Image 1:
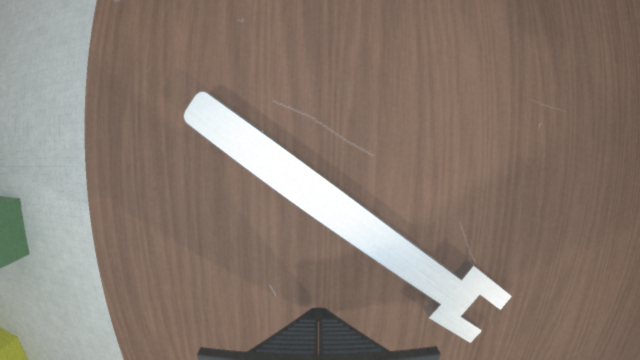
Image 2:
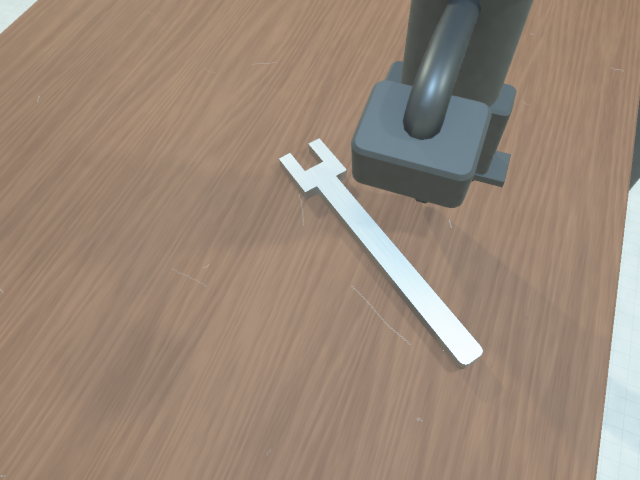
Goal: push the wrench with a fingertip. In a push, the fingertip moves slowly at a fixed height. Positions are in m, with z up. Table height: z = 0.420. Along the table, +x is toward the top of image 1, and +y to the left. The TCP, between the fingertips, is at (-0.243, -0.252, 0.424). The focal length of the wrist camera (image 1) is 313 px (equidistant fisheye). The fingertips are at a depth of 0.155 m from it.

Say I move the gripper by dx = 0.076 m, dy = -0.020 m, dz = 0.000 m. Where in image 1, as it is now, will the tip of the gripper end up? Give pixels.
(360, 169)

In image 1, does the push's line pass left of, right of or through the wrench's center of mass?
Left of it

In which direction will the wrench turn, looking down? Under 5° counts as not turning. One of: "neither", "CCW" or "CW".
CW

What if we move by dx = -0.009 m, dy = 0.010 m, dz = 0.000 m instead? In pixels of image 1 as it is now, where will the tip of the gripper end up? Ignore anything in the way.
(300, 327)

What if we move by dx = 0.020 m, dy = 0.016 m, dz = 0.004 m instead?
(286, 284)
